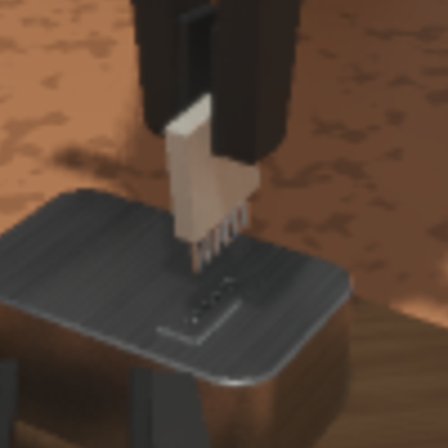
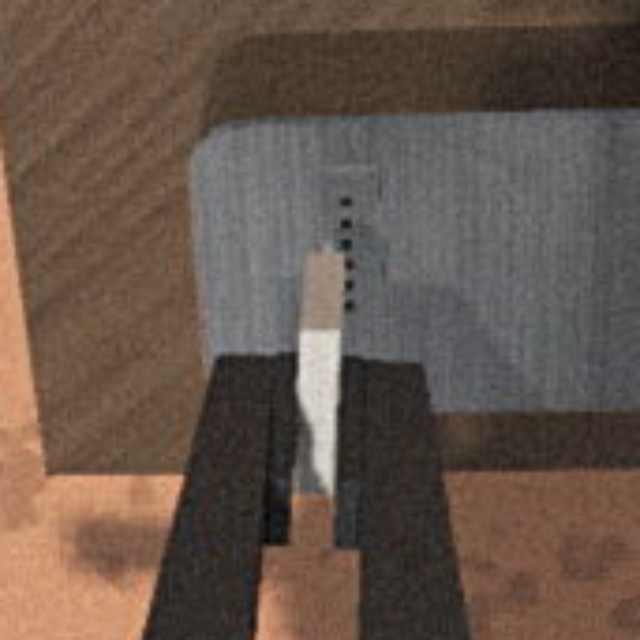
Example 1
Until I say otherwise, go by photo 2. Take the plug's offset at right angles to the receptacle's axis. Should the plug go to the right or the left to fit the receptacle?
It should go to the right.

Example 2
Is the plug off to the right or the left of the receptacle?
It's off to the left.

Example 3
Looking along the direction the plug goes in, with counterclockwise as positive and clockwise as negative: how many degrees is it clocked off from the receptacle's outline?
-4°

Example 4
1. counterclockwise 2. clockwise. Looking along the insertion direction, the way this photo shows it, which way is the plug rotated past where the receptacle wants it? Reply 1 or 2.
2

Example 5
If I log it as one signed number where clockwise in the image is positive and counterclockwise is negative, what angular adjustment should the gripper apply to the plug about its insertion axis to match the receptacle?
-4°

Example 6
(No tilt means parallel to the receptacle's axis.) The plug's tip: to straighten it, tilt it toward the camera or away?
Toward, by 7°.
